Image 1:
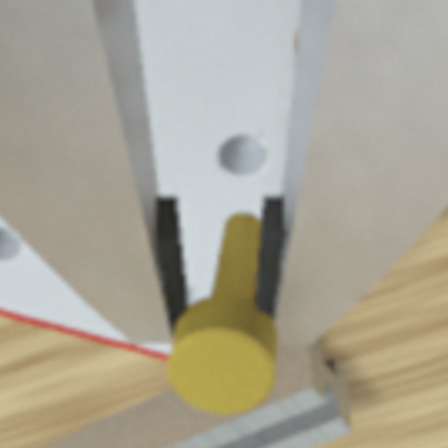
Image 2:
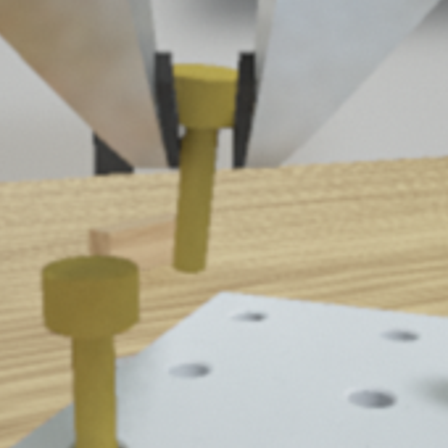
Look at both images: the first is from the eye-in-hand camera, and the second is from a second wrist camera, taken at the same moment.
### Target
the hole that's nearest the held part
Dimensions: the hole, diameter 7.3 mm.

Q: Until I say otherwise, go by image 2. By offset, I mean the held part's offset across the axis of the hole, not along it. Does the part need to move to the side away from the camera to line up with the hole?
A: Yes
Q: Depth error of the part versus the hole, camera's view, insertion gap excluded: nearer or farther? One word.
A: nearer
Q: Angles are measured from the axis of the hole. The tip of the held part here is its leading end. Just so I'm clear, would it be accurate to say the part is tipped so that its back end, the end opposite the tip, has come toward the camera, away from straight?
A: Yes
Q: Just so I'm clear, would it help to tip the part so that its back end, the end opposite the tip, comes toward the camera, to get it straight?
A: No
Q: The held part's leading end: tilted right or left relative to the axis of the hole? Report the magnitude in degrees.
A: 5° left
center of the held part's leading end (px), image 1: [243, 229]
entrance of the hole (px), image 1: [242, 158]
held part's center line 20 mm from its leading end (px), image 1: [230, 313]
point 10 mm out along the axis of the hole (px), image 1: [243, 199]
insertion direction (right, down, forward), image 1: [0.00, -0.78, 0.62]
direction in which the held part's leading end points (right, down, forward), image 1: [0.09, -0.67, 0.74]
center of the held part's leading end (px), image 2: [188, 266]
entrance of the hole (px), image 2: [189, 368]
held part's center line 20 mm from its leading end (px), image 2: [199, 149]
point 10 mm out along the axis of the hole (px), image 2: [188, 312]
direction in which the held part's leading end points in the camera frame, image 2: [-0.09, 0.93, 0.36]
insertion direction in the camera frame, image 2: [0.00, 0.98, 0.21]
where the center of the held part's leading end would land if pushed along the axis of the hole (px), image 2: [189, 371]
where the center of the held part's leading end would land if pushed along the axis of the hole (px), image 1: [242, 150]
